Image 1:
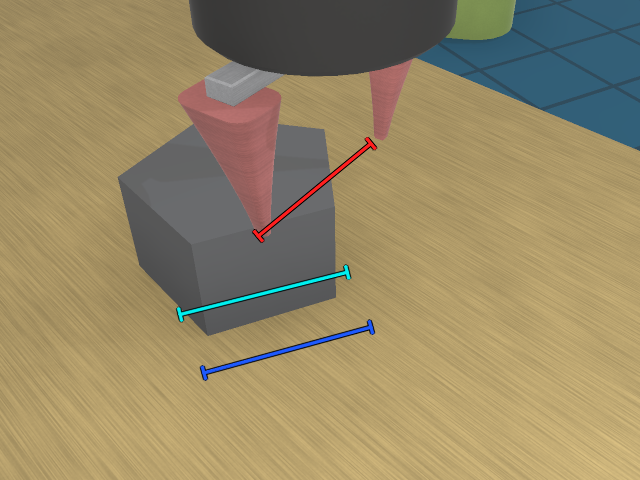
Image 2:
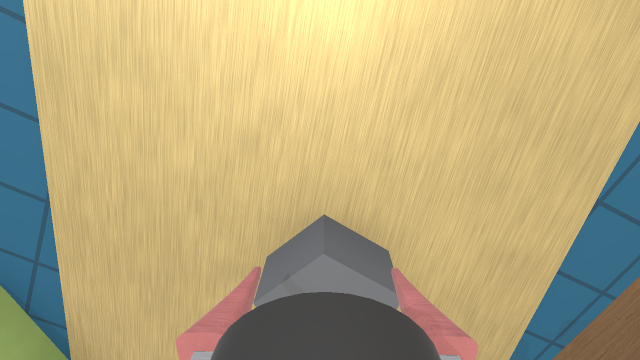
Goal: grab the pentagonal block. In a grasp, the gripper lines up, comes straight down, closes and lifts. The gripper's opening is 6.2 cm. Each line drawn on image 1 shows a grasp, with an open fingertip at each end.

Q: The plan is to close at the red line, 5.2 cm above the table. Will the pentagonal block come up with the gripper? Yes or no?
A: No
